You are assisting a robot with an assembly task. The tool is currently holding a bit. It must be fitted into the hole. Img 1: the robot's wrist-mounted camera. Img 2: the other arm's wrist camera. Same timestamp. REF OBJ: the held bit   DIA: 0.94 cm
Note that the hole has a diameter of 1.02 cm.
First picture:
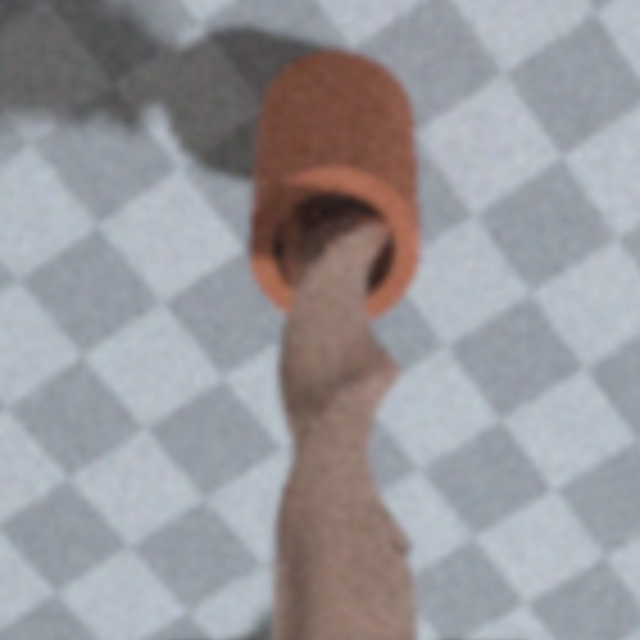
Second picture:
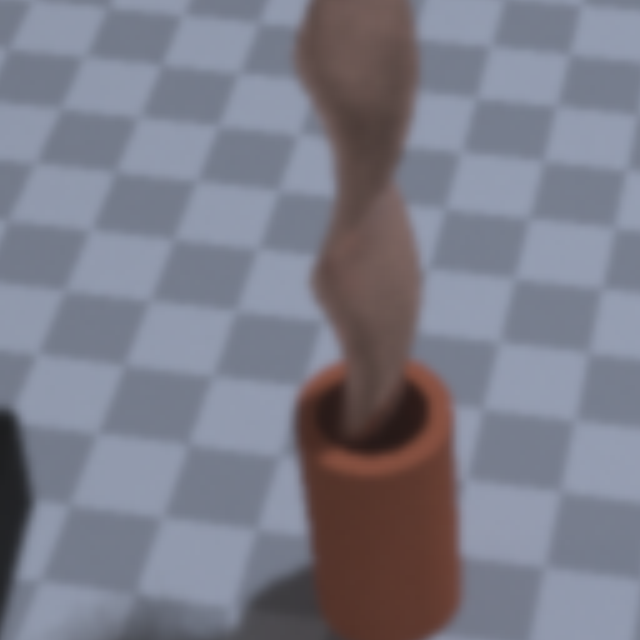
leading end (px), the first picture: (337, 244)
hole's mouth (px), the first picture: (334, 249)
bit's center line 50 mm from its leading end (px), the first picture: (344, 594)
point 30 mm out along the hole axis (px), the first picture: (331, 427)
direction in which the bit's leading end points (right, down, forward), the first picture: [-0.01, -0.62, 0.78]
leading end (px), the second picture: (370, 405)
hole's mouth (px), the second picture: (373, 412)
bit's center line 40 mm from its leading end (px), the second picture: (355, 46)
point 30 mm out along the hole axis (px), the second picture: (348, 152)
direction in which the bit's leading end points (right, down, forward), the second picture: [-0.03, 0.62, 0.79]
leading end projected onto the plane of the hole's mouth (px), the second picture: (370, 407)
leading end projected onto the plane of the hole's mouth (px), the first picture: (337, 242)
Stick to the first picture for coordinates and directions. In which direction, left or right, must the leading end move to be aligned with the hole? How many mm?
left, 0.2 mm
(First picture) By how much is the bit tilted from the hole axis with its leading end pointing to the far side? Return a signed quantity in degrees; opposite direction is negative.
-2
